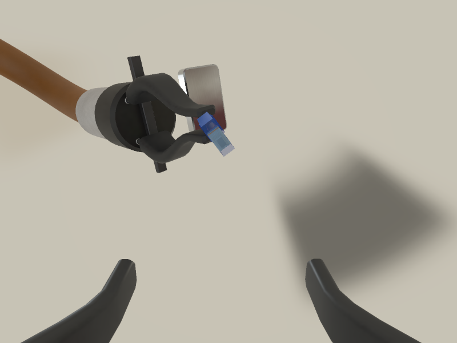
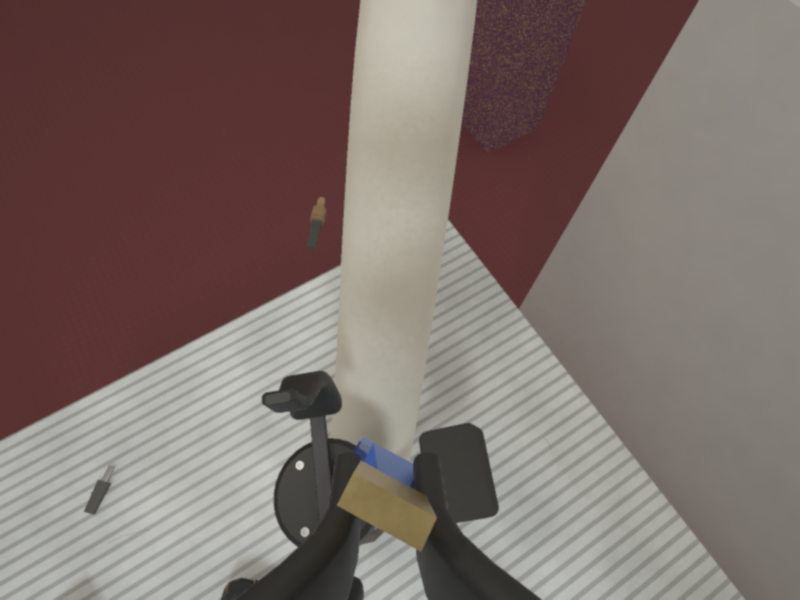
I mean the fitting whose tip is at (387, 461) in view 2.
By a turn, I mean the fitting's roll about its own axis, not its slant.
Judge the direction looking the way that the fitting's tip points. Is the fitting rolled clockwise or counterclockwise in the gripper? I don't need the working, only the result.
clockwise

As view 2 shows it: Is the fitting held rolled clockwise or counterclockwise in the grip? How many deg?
clockwise, 27°

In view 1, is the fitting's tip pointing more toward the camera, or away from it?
toward
